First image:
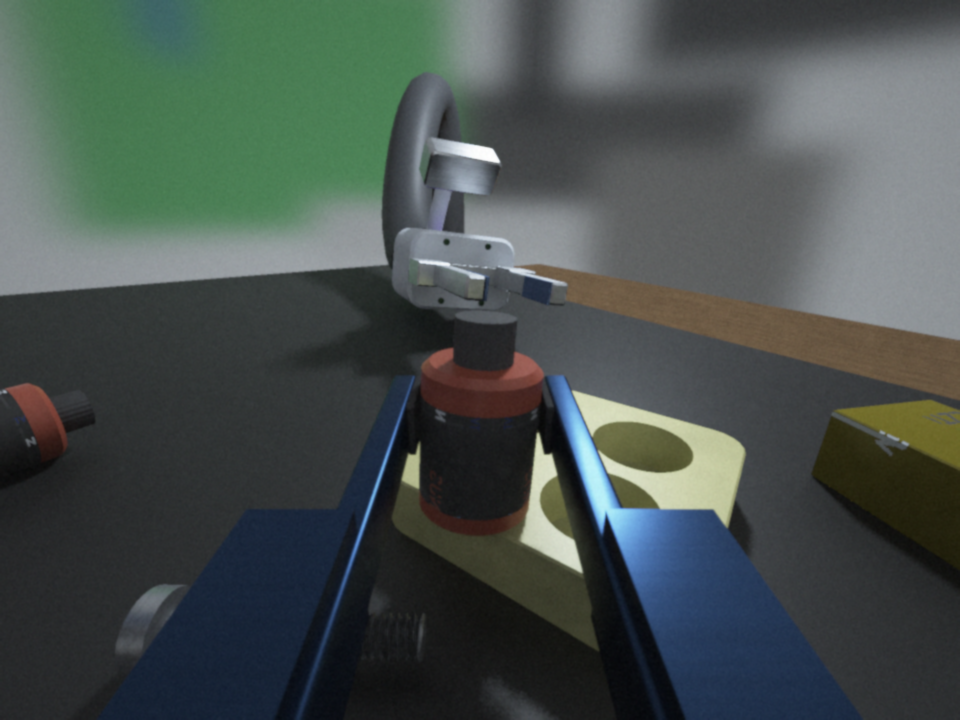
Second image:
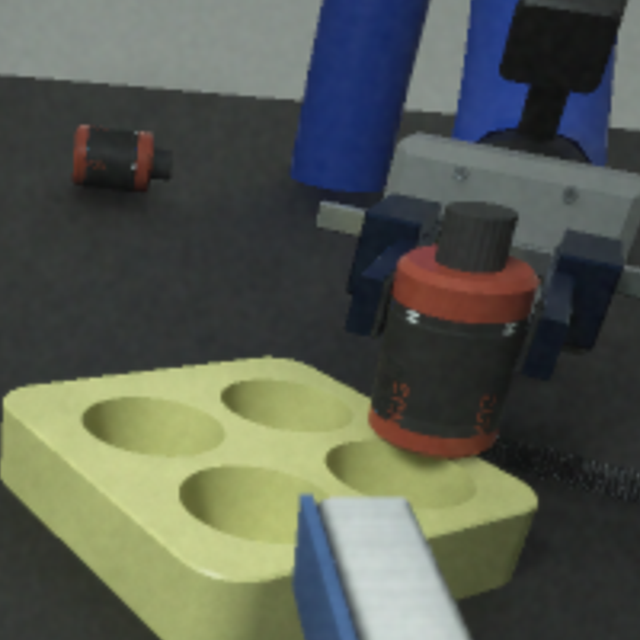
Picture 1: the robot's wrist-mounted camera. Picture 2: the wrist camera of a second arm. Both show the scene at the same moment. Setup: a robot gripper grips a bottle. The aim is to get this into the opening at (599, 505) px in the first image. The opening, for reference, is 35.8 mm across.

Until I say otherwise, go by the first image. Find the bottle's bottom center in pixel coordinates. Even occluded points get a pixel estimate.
(473, 503)

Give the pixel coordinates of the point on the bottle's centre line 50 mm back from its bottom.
(484, 339)

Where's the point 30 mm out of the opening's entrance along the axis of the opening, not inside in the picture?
(612, 416)

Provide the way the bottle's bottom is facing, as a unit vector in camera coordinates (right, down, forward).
[-0.06, 0.95, 0.30]

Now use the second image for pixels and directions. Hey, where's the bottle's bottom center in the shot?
(429, 433)

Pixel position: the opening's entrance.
(286, 404)

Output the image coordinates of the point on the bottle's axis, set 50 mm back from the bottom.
(475, 237)

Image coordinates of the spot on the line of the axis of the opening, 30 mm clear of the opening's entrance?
(308, 293)

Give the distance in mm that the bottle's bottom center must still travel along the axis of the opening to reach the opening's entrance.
1.1 mm

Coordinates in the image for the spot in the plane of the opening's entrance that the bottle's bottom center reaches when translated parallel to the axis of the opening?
(428, 437)

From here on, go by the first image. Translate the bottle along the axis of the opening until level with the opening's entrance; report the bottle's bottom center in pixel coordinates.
(473, 506)

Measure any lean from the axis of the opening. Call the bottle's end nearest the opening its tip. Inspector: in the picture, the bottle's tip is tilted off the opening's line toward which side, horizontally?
Left

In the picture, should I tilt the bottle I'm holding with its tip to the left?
No

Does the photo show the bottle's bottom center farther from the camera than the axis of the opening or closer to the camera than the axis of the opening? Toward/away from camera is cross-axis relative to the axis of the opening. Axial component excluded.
closer

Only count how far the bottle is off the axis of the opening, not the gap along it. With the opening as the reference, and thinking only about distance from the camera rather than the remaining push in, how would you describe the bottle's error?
Closer to the camera than the target

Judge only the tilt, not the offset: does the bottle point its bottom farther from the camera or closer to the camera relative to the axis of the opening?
closer
